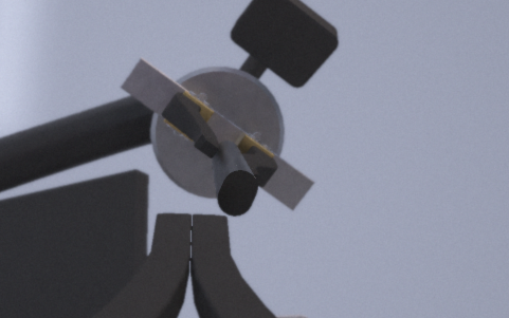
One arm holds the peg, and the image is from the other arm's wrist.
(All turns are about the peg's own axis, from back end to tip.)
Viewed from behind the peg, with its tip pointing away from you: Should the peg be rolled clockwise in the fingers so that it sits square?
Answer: no
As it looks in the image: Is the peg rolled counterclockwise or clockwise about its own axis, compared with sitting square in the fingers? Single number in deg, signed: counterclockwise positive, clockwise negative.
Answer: 13
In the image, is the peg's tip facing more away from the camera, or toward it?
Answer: toward
